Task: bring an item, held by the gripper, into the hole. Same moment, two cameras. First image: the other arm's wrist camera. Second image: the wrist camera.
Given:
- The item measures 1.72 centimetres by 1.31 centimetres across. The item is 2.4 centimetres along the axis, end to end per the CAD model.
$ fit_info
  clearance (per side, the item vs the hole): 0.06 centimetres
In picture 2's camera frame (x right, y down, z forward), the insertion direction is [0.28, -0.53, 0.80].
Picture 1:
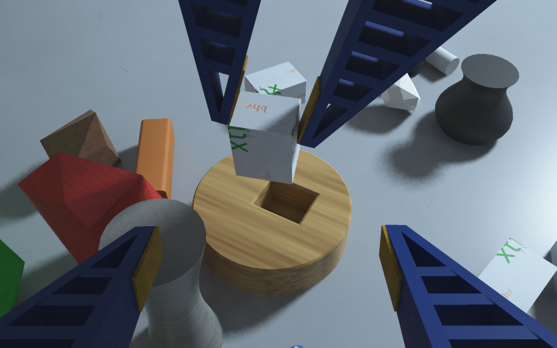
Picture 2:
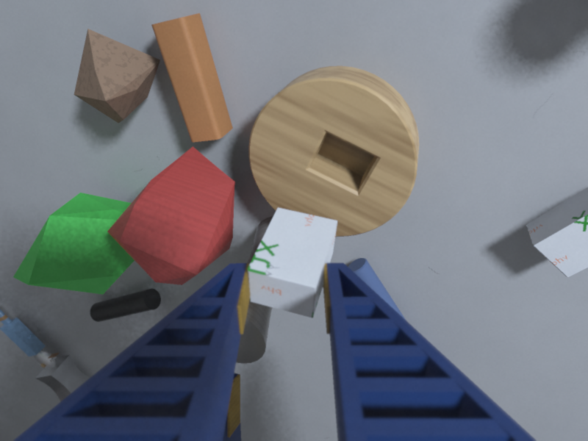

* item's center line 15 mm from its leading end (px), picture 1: (266,133)

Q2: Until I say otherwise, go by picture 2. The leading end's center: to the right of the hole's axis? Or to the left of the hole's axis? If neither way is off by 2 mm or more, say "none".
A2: none

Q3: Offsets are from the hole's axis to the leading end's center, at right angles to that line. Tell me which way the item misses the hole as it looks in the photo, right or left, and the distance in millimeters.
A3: Left, 1 millimeter
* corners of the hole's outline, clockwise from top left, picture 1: (272,176), (316,194), (298,222), (252,202)

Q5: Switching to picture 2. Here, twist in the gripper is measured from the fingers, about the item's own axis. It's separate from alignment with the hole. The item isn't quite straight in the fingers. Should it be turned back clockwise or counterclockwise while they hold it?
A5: It should be turned back counterclockwise, 3 degrees.

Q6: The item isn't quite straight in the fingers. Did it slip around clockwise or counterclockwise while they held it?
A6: It slipped around clockwise, 3 degrees.
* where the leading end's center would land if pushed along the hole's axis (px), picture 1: (269,217)
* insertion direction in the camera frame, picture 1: [0.00, 0.66, 0.75]
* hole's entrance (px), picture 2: (341,163)

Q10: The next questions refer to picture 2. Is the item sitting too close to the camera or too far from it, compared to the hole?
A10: Too far

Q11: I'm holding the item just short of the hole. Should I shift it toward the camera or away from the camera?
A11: I should shift it toward the camera.
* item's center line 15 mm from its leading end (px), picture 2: (291,267)
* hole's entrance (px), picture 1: (285,198)

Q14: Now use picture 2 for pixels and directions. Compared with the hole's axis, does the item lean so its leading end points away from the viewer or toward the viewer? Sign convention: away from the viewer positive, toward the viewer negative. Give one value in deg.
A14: -9

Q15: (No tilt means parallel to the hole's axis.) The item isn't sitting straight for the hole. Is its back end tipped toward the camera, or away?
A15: Away
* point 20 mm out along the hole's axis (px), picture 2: (329,192)

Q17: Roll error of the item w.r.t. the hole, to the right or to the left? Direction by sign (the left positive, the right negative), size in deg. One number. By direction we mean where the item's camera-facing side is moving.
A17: 17
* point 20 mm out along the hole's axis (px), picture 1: (285,160)
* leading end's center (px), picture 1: (268,162)
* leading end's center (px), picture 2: (306,229)
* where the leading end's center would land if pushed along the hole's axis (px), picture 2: (327,185)
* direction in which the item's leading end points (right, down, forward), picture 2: [0.28, -0.65, 0.71]
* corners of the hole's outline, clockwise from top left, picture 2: (325,133), (377,158), (357,192), (308,168)

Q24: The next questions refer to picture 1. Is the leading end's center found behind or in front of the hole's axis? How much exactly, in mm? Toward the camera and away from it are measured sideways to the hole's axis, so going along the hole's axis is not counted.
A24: 8 mm in front

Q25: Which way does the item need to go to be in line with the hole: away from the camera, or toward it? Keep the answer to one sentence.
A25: It needs to go away from the camera.
